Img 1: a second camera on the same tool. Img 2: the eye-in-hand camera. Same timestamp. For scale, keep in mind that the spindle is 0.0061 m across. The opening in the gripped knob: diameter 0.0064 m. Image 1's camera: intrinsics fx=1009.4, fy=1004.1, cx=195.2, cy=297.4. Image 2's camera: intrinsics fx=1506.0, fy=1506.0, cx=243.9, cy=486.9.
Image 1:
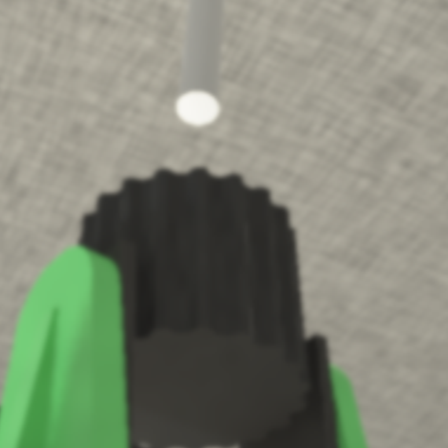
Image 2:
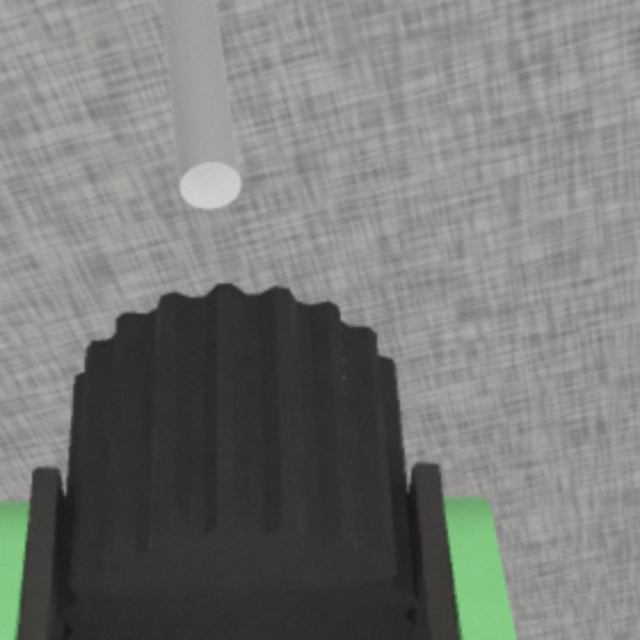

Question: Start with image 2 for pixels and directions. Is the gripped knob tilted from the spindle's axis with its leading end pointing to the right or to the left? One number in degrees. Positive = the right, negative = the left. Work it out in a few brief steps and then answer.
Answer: Leading end at (236, 397)
20 mm back along its center line: (238, 588)
If it were straight, that would be at (259, 586)
The difference has a component of 20.9 px to the left
At about 12.43 px/mm, that's 20.9 / 12.43 = 1.7 mm
Its rear end leans asin(1.7 / 20) = 5° that way, so its leading end points to the right
Answer: 5
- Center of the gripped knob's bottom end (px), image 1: (187, 241)
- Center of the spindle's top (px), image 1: (197, 108)
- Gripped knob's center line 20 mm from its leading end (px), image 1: (188, 368)
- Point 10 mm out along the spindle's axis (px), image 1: (194, 153)
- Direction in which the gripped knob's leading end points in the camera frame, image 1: [-0.01, -0.80, 0.60]
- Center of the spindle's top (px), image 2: (210, 185)
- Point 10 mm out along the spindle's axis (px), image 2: (219, 257)
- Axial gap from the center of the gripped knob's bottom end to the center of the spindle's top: 27.4 mm
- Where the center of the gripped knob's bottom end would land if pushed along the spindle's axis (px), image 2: (210, 187)
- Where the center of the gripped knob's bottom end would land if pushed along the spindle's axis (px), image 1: (198, 107)
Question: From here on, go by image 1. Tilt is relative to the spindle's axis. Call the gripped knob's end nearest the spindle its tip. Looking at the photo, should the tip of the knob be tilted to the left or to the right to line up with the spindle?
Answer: To the right.
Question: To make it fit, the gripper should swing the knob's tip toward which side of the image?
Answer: Right
